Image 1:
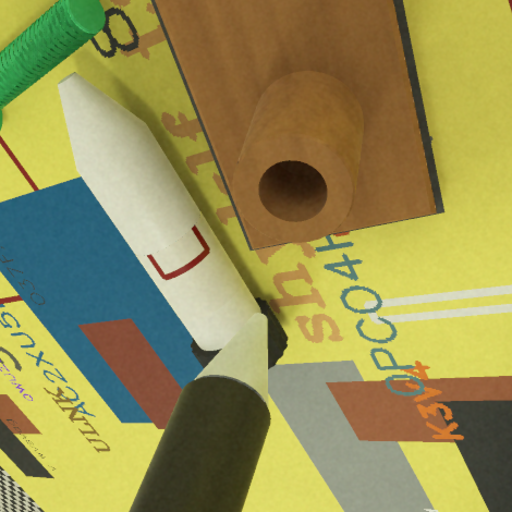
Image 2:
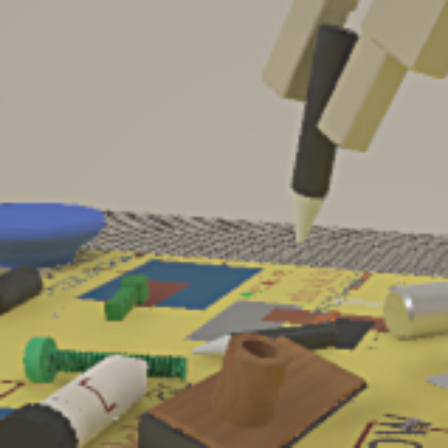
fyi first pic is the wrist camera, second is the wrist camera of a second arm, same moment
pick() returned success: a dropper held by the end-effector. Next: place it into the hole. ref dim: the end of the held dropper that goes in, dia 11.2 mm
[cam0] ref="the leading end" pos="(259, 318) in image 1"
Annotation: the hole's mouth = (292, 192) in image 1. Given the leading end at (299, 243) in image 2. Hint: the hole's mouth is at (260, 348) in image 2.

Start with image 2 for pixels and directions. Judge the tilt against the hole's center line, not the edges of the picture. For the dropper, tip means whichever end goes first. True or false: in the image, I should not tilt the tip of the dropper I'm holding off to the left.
False
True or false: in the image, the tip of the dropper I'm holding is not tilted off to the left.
True
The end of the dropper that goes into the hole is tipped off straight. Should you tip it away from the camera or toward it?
away
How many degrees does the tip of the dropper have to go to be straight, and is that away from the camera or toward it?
2°, away from the camera
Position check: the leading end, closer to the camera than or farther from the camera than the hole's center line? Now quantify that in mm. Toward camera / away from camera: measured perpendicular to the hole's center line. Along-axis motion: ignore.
3 mm farther
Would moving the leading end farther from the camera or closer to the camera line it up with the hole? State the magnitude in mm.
3 mm closer
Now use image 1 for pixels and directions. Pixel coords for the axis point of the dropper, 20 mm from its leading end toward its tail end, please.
(220, 421)
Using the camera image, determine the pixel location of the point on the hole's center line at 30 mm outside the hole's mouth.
(269, 293)
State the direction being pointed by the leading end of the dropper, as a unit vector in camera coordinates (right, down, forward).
[0.27, -0.72, 0.64]
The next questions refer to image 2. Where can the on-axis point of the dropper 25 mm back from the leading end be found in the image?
(313, 168)
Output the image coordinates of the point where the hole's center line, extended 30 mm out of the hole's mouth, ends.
(283, 271)
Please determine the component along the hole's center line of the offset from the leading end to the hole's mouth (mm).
40
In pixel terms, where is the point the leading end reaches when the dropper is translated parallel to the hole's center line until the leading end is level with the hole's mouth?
(267, 347)
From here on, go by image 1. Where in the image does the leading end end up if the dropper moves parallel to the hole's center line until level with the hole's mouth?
(294, 175)
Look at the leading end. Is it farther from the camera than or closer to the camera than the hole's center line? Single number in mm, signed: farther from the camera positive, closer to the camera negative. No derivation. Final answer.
-3
